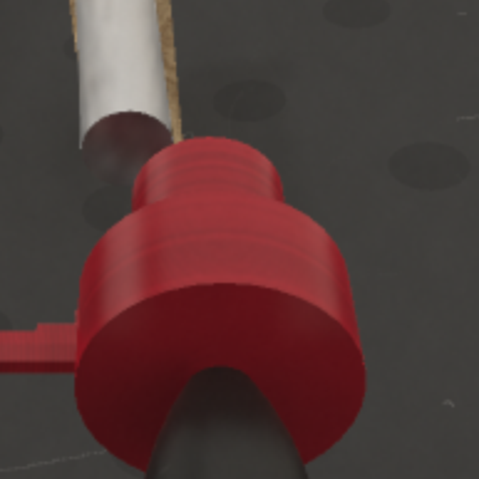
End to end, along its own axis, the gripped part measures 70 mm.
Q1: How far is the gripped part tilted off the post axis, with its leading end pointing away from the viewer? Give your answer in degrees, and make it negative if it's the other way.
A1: -0.5
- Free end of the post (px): [127, 149]
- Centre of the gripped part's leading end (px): [207, 195]
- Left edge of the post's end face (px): [81, 154]
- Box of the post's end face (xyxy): [81, 111, 173, 186]
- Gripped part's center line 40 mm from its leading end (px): [223, 447]
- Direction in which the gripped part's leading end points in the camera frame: [0.02, -0.61, 0.80]
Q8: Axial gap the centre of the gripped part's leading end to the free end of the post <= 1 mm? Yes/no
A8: No
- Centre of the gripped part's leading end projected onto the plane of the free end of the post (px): [198, 141]
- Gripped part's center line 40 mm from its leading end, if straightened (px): [245, 443]
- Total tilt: 3.3 degrees
